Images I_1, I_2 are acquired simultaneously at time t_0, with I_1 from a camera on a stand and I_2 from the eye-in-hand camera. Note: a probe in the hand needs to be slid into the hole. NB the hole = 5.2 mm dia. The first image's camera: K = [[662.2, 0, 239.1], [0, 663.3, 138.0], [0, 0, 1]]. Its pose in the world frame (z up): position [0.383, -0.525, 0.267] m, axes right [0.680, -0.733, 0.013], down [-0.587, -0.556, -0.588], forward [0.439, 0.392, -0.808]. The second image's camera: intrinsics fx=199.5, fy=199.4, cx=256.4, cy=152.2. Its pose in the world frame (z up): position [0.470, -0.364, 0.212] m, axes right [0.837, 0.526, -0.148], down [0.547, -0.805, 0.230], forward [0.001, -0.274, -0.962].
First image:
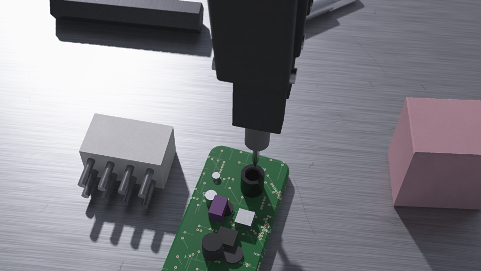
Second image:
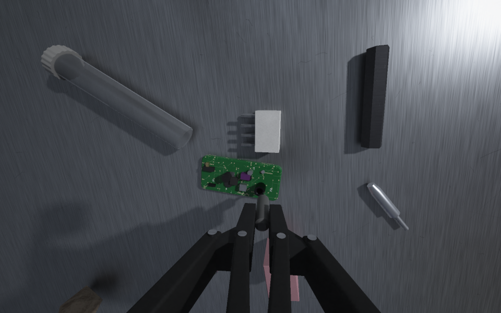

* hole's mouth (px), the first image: (252, 174)
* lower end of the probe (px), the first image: (254, 166)
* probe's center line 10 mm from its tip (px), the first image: (256, 149)
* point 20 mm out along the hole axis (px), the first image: (254, 143)
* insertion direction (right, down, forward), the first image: [-0.01, 0.59, 0.81]
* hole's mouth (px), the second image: (259, 191)
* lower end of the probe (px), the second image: (263, 192)
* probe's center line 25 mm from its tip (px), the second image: (262, 206)
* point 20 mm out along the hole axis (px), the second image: (255, 202)
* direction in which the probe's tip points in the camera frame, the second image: [0.05, -0.23, 0.97]
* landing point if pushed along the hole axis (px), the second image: (263, 192)
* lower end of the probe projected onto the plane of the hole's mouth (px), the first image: (254, 167)
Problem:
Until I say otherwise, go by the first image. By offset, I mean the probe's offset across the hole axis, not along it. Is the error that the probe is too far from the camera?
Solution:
Yes
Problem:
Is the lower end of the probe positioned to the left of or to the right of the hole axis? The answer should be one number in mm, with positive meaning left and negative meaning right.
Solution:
-0.6
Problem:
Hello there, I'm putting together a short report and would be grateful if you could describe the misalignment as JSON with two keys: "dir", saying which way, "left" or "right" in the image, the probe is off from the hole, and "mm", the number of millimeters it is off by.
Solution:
{"dir": "right", "mm": 0.6}
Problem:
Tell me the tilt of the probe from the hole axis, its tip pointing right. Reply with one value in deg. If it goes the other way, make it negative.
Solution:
-0.8
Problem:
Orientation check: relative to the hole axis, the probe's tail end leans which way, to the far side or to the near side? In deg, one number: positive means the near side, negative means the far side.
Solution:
-5.8
